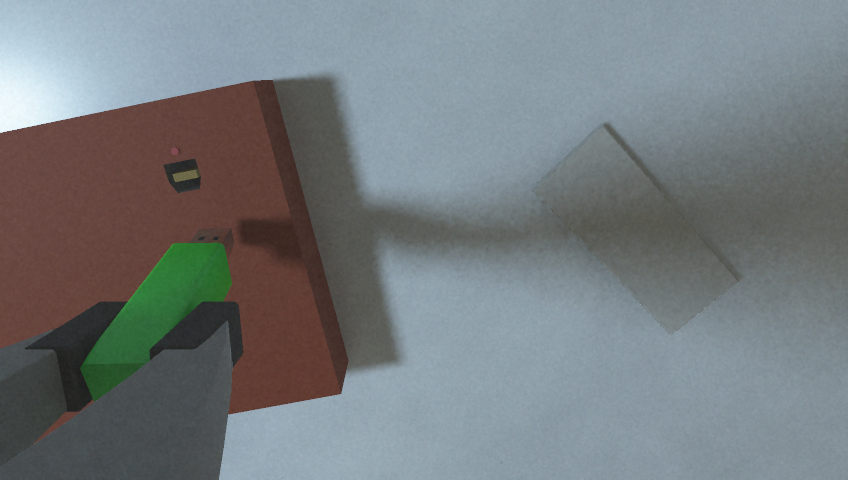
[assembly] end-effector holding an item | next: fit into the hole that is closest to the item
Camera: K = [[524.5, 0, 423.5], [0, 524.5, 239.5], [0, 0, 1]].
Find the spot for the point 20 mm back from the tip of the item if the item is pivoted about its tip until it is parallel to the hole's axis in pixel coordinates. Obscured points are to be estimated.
(187, 267)

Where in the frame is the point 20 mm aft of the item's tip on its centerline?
(191, 282)

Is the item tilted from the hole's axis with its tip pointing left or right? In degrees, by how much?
left, 1°

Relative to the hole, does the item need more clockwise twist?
No.

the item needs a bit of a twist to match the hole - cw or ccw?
ccw

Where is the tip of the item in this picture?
(218, 240)

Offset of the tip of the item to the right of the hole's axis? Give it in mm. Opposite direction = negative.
9.7

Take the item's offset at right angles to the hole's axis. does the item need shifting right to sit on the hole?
no

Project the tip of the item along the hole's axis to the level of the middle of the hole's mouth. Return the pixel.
(227, 232)

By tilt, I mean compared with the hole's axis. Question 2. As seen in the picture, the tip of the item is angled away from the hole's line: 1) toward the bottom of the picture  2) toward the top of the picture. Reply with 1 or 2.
2

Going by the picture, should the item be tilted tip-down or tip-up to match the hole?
tip-down

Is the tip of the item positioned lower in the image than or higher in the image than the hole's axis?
lower

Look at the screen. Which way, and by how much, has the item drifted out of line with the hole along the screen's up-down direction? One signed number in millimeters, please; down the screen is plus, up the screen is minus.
+15.4 mm

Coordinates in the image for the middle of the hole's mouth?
(184, 176)

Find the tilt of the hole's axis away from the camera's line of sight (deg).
25°

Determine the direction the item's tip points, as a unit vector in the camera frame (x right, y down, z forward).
[-0.03, -0.49, 0.87]

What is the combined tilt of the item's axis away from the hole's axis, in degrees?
12°
